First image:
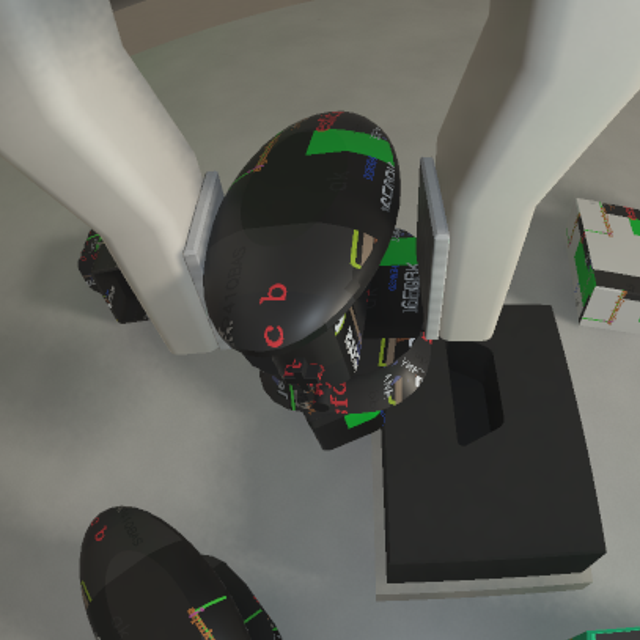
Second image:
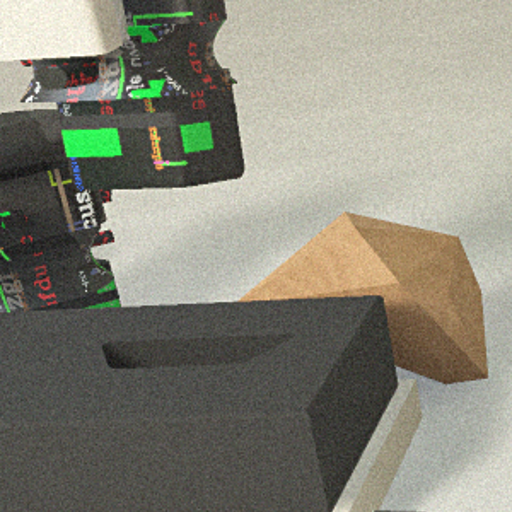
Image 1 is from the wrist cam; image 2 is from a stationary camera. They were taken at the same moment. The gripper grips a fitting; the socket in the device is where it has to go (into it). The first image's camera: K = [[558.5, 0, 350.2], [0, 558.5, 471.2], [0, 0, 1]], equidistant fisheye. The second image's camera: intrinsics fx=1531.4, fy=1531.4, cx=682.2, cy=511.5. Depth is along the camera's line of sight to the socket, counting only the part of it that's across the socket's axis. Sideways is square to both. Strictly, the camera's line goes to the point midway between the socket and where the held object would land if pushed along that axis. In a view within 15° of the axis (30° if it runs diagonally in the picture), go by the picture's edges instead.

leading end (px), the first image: (362, 381)
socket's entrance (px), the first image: (474, 385)
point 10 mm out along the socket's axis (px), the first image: (480, 364)
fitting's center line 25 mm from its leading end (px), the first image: (338, 308)
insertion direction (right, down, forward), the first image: [0.05, 0.42, 0.91]
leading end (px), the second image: (147, 184)
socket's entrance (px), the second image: (188, 351)
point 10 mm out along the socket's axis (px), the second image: (176, 301)
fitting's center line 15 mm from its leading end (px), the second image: (133, 105)
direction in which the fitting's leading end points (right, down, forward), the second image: [0.06, 0.94, 0.35]
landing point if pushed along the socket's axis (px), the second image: (174, 295)
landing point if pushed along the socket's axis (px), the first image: (365, 431)

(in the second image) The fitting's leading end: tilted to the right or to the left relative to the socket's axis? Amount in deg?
3° left

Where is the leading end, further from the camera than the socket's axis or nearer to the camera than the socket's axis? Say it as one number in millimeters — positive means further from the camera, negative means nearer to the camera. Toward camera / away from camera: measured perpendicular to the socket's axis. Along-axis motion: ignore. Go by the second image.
33.2

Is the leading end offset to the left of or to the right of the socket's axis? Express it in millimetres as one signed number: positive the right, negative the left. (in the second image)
-0.1

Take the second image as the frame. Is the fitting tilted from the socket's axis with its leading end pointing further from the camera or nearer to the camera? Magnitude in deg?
8° nearer

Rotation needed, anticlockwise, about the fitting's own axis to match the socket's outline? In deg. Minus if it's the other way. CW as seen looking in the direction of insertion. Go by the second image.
9

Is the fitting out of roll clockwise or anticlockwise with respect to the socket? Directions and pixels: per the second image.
clockwise
